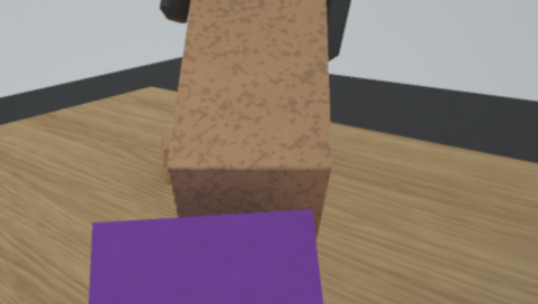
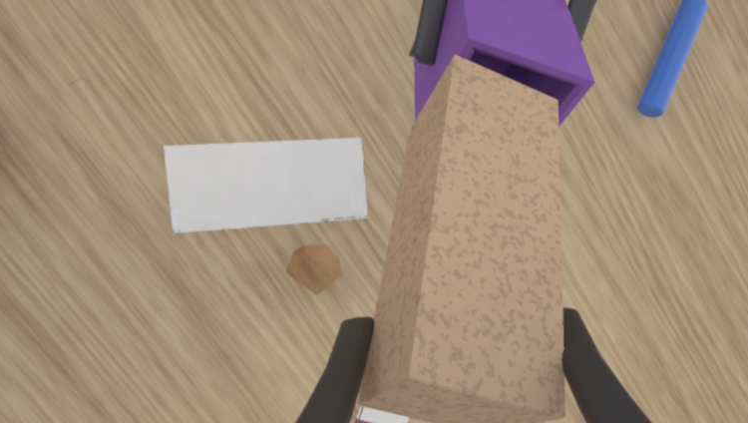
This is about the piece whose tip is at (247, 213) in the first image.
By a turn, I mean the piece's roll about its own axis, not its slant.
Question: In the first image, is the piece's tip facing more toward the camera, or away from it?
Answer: toward
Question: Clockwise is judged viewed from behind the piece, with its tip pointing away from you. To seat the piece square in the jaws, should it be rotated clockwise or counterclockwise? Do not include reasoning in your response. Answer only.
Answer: counterclockwise
